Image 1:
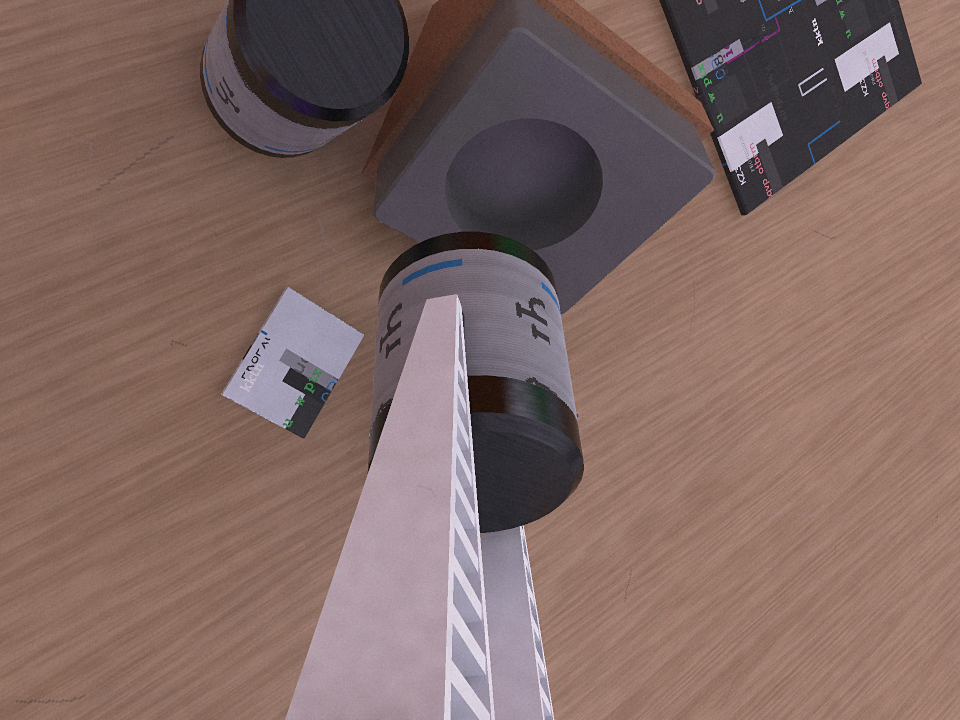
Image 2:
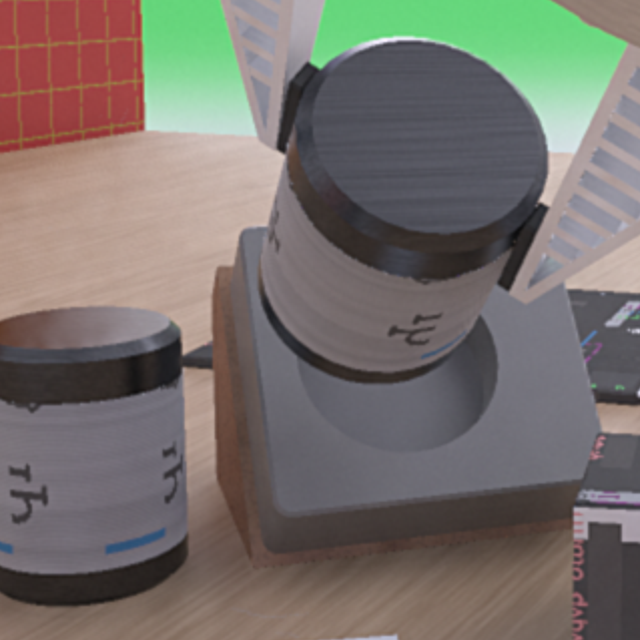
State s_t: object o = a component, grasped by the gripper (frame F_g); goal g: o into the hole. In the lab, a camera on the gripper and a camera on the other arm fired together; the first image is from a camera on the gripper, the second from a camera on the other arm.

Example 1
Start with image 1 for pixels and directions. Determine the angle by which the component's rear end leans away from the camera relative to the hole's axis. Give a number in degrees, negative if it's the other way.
1
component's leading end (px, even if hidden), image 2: (367, 288)
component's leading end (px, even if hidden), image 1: (467, 294)
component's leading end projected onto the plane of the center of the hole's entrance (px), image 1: (463, 180)
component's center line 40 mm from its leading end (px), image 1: (475, 457)
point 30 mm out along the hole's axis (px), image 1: (534, 271)
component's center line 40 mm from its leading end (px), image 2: (418, 156)
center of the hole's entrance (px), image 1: (523, 190)
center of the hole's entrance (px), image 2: (399, 357)
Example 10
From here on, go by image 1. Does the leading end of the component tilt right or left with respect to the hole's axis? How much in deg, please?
0 deg
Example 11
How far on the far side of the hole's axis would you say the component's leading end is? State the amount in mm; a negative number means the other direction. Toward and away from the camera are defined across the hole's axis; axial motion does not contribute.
-4.5
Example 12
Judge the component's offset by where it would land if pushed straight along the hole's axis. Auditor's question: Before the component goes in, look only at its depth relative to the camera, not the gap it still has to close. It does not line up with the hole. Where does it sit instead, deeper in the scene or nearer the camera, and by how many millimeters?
Nearer the camera, 4.5 mm
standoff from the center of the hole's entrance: 40.2 mm
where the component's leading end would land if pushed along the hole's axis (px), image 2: (331, 393)
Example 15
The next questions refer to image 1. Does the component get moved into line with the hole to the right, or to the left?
right
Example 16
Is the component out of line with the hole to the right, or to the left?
left
